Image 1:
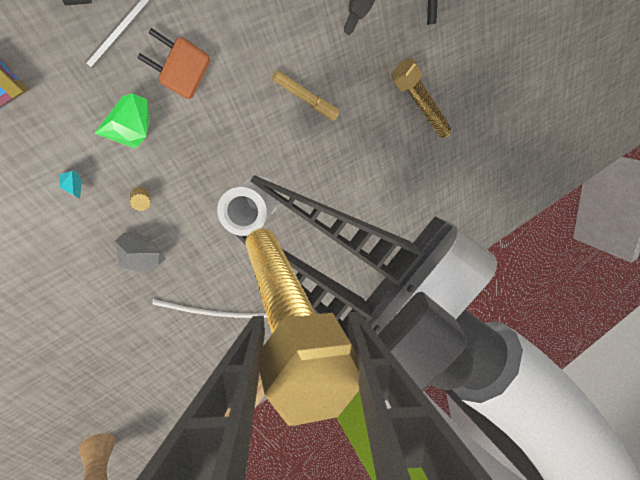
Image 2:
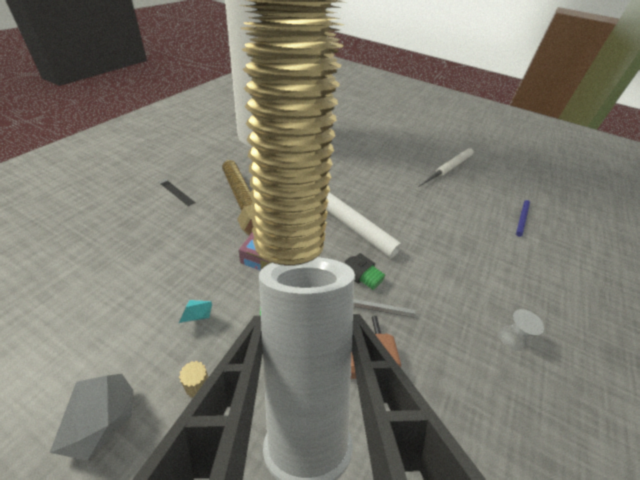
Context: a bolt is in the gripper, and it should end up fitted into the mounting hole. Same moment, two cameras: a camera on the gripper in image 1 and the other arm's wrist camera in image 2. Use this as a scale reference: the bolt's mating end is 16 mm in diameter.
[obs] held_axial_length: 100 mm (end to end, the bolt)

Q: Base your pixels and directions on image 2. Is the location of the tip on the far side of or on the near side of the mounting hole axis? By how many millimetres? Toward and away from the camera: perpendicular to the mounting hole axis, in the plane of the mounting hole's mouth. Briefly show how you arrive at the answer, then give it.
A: Image 2: tip at (289,245), mounting hole at (306,272)
Image 1: tip at (261,241), mounting hole at (242,211)
Let g be the gap along the axis, d the offset away from image 2's camera, and s the offset to the right in image 2
s ≈ -4.3 mm
In image 2 it looks 6.1 mm out along the axis: 0.93 g + 0.38 d + 0.01 s = 6.1
In image 1 it looks 17.7 mm across the axis (down is positive): -0.96 d - 0.29 s = 17.7
Solving: g = 13.6 mm, d = -17.1 mm
So: near side, 17.1 mm
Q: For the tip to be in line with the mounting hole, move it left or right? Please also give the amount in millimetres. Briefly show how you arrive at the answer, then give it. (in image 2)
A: Tip at (289,245), mounting hole at (306,272)
Gap along the axis ≈ 13.6 mm
Pushed straight in, it lands at (290,300)
Its miss has a component of 16.5 px left
Scale that way ≈ 3.86 px/mm
Offset = 16.5 / 3.86 = 4.3 mm
So: right, 4.3 mm
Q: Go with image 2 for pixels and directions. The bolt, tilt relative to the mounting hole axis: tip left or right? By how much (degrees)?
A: left, 2 degrees
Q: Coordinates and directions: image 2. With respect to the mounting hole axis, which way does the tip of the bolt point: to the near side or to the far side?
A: far side
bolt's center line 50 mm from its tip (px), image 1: (280,291)
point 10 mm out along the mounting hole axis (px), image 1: (238,215)
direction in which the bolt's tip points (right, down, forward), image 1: [-0.31, -0.38, 0.87]
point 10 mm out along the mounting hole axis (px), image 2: (306,239)
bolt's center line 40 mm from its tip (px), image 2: (292,37)
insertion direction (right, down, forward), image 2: [0.00, 0.96, 0.29]
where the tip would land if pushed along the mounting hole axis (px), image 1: (264,235)
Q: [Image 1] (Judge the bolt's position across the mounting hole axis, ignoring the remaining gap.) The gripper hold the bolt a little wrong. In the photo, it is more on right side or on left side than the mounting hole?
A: Right side
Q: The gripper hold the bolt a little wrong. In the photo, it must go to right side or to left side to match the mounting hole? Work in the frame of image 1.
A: Left side
